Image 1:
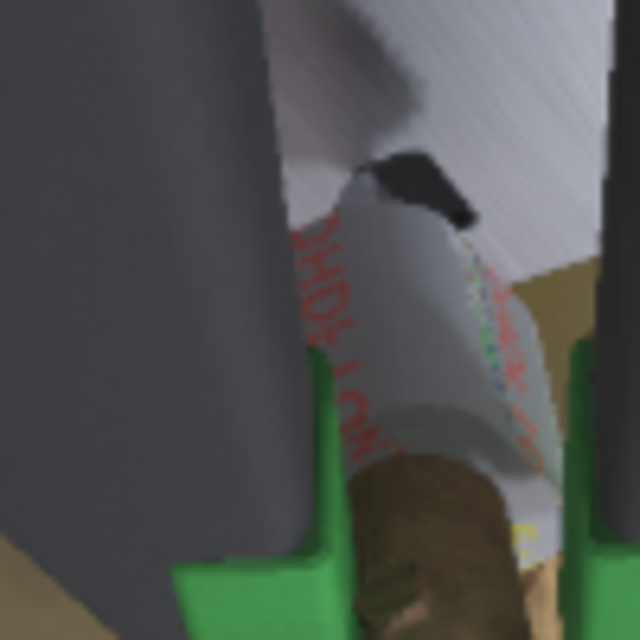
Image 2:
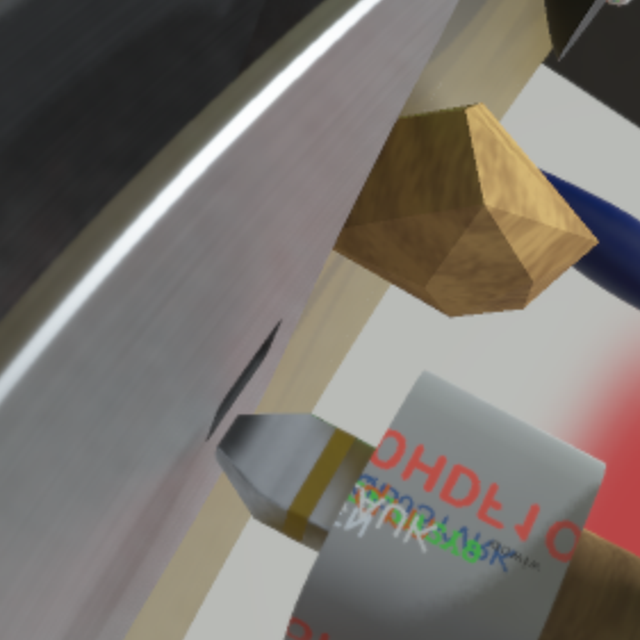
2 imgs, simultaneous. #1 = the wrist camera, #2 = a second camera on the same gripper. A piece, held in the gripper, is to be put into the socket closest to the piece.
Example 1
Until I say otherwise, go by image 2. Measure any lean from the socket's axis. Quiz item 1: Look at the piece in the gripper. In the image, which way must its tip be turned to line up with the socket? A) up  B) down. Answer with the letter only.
A

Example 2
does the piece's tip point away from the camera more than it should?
yes

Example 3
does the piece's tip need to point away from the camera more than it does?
no

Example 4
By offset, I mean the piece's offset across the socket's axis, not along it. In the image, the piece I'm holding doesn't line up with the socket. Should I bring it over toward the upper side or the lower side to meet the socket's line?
upper
